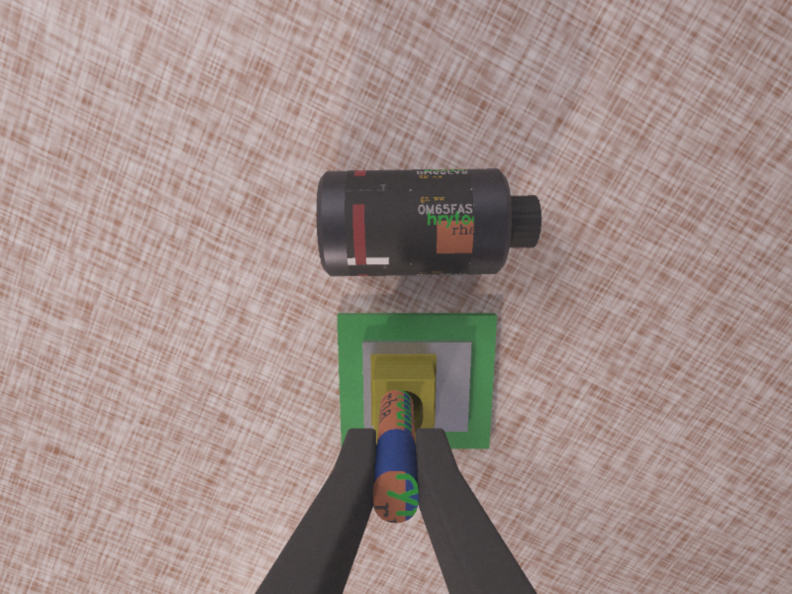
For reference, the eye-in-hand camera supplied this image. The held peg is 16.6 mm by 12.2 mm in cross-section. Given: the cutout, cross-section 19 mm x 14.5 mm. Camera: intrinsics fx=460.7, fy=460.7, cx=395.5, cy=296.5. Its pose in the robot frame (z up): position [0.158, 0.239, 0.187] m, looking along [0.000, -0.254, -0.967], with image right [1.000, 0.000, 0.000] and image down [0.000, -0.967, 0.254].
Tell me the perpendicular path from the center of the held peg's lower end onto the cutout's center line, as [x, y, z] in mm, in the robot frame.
[2.8, -3.4, 0.0]

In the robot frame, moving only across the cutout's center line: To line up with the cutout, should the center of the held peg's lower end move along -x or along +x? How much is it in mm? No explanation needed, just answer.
+x, 3 mm

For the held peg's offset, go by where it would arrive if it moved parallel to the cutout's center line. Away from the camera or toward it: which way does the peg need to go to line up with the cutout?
away

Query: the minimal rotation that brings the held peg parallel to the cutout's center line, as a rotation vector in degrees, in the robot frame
[0, 0, 0]

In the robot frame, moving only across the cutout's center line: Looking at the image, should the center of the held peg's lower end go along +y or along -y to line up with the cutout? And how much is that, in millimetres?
-y, 3 mm

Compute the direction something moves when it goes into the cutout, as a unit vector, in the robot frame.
[0.00, 0.00, -1.00]

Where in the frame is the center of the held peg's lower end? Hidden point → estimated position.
x=396, y=410

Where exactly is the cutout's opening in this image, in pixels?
x=404, y=413

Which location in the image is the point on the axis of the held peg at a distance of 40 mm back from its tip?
x=395, y=478

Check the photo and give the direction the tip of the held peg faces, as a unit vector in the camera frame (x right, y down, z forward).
[0.01, -0.25, 0.97]

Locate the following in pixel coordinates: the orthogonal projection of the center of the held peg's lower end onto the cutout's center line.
x=404, y=418

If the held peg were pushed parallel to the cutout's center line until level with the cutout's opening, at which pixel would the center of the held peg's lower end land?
x=396, y=405
